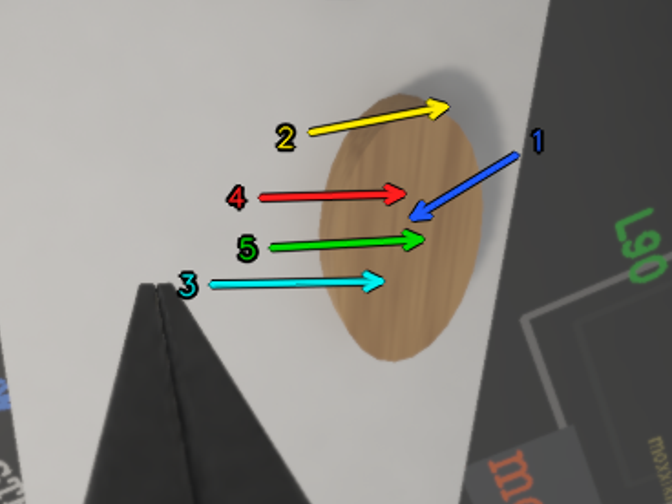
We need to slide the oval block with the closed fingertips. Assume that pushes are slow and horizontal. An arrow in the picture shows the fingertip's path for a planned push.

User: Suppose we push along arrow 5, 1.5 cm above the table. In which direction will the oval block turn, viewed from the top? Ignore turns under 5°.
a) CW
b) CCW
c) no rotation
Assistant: c

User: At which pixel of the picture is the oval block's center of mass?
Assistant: (397, 234)

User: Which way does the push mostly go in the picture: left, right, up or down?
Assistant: right

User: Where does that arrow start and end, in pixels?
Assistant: From (272, 247) to (420, 239)
